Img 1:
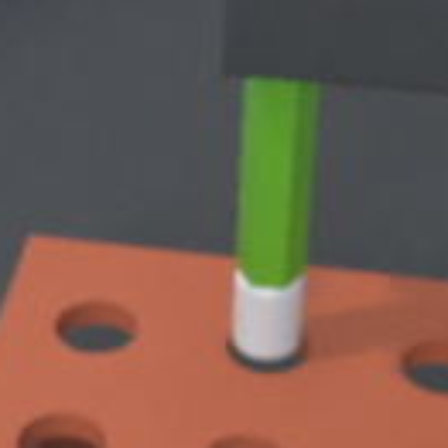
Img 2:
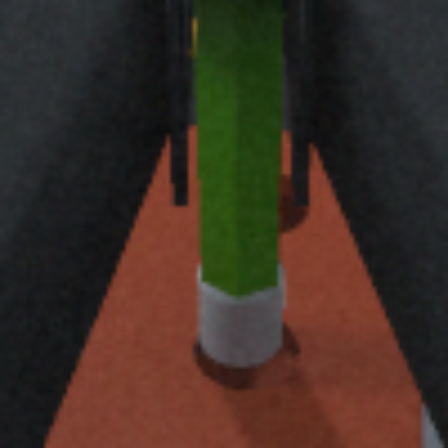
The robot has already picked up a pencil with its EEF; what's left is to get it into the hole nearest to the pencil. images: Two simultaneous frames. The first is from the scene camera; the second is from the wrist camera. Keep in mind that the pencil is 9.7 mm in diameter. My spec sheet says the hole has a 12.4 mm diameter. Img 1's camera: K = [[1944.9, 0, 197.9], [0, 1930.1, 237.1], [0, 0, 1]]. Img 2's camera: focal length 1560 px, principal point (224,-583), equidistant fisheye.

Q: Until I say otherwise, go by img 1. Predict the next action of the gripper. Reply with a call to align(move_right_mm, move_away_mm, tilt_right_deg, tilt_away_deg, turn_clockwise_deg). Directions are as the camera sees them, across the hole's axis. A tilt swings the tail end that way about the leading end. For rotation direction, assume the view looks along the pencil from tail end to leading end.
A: align(0.4, 0.6, 0, 1, 0)
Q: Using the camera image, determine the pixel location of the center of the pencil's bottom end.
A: (265,342)
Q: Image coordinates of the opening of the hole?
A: (268,346)
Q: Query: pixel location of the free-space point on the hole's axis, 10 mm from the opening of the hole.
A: (271,294)
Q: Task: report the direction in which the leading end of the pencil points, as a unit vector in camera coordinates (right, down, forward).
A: [-0.03, 0.79, 0.61]
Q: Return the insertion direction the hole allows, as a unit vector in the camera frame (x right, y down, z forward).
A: [-0.03, 0.80, 0.60]
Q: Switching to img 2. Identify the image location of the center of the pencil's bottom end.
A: (241,341)
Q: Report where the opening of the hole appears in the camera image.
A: (246,350)
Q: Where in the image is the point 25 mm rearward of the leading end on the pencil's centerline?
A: (240,199)
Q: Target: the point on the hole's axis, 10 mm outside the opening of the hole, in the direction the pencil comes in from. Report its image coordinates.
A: (247,297)
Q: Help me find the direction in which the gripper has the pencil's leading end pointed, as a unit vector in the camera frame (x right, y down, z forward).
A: [0.01, 0.96, 0.29]
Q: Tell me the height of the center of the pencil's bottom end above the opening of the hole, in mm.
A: 1.3
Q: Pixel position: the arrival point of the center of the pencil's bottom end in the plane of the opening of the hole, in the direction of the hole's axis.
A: (241,348)
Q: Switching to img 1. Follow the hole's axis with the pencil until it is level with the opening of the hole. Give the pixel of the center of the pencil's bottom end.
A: (265,349)
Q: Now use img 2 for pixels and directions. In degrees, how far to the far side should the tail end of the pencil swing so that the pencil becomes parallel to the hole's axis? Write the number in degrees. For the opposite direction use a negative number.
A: 0
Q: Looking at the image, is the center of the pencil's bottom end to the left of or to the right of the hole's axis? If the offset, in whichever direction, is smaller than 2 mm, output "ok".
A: ok
